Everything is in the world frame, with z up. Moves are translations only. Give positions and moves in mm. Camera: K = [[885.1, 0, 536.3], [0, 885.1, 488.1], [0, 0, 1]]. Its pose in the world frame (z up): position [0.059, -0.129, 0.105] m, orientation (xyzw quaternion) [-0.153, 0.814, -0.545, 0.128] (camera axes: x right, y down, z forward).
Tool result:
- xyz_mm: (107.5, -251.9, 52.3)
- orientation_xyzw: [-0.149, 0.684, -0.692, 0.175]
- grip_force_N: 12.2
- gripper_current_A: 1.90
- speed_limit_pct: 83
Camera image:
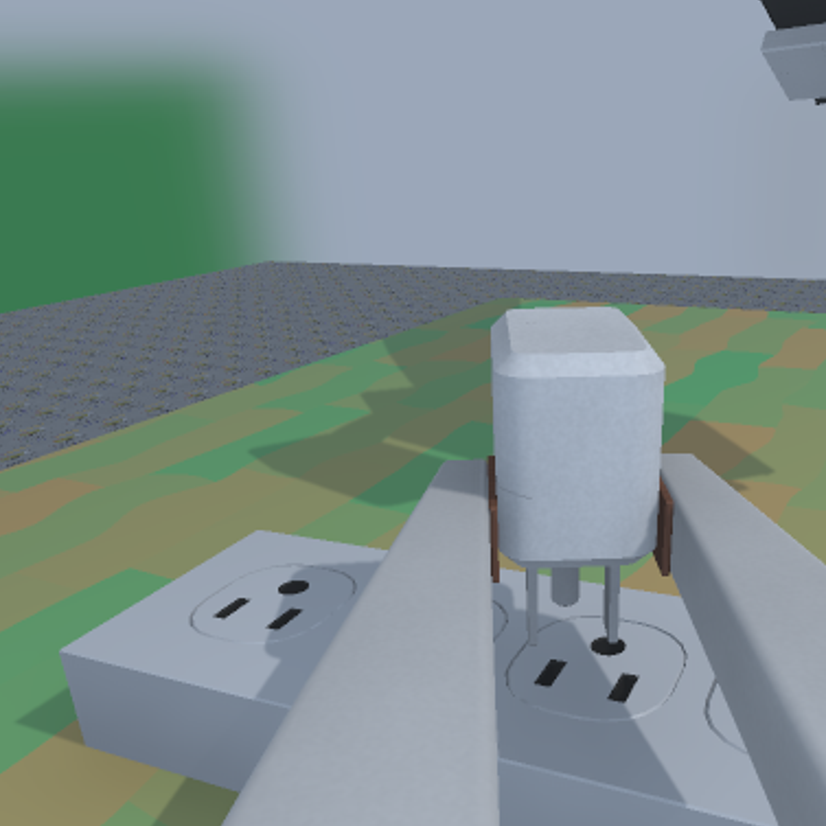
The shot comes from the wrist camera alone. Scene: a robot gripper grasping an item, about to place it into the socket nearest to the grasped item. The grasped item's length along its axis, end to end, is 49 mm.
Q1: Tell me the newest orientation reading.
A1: [-0.149, 0.684, -0.692, 0.175]
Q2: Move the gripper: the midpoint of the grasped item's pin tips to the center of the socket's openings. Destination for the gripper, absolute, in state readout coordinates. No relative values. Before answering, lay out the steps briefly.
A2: Now at (107.5, -251.9, 52.3)
Move by (-4.9, -0.1, -7.8)
x: 107.5 - 4.9 = 102.6
y: -251.9 - 0.1 = -252.0
z: 52.3 - 7.8 = 44.5
Final answer: (102.6, -252.0, 44.5)
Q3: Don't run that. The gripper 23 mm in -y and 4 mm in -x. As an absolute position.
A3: (103.5, -274.9, 52.3)
